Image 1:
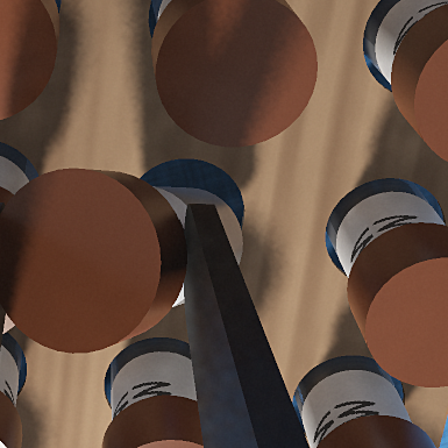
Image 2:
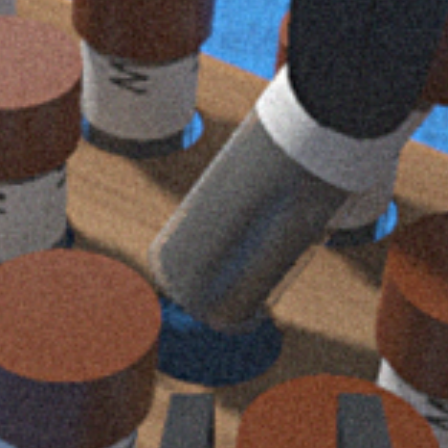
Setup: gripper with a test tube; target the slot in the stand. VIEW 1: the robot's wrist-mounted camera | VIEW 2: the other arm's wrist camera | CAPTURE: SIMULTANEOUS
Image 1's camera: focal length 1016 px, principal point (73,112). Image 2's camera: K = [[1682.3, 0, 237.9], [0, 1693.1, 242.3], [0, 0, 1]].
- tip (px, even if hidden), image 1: (190,242)
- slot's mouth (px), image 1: (184,214)
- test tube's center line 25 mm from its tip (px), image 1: (154,247)
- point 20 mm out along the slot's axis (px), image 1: (193,258)
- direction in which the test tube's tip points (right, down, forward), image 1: [0.36, 0.08, 0.93]
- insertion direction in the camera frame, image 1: [0.02, -0.33, 0.94]
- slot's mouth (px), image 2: (209,332)
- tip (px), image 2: (201,289)
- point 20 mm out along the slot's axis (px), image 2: (218,240)
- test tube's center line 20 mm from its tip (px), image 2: (271,199)
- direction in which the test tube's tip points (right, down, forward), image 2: [-0.56, 0.72, 0.41]
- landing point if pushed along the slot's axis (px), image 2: (197,330)
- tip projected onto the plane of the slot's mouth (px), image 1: (186,222)

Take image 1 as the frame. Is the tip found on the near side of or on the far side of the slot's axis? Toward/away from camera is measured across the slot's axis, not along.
far side

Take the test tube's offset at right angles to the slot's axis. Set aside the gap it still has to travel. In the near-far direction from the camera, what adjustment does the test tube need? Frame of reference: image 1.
Move it nearer the camera.

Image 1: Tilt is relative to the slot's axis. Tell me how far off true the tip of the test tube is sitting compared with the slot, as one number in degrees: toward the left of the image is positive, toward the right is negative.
-15°

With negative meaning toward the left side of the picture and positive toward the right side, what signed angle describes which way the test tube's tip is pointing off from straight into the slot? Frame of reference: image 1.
+15°

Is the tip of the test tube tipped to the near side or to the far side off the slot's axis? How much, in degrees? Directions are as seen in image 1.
far side, 27 degrees

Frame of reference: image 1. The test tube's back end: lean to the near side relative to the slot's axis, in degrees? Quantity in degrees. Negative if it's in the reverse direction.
27
